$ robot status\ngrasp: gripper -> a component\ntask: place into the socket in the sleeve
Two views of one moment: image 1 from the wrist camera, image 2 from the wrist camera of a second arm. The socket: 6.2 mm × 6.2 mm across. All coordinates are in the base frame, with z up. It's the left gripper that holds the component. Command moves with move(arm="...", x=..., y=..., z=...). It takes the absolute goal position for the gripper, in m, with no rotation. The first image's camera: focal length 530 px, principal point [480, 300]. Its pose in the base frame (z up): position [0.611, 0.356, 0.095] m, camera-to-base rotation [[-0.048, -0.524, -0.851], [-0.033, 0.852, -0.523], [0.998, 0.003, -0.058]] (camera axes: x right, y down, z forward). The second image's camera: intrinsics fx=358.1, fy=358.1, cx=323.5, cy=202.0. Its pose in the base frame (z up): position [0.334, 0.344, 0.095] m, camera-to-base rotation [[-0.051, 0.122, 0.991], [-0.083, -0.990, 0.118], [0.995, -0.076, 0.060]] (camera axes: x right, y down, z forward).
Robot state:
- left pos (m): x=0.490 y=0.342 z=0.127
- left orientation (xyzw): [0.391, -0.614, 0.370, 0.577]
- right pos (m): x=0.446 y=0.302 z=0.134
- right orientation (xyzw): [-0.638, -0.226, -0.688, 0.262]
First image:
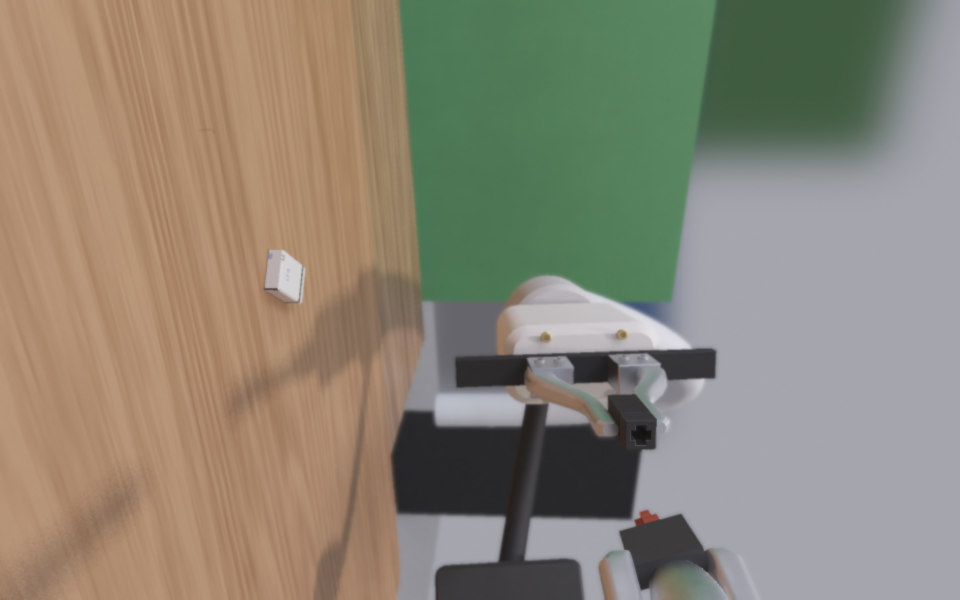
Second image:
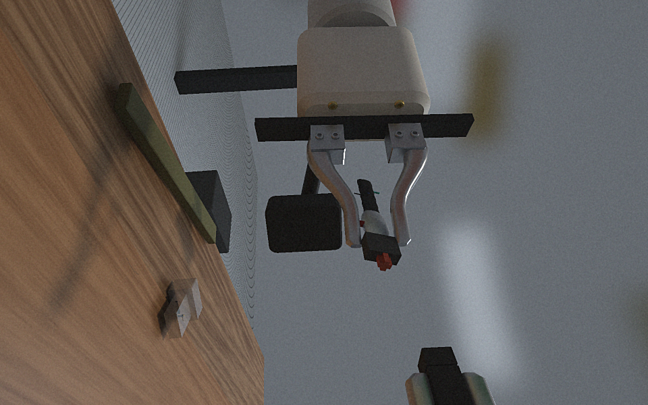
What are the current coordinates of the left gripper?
x=0.490 y=0.342 z=0.127
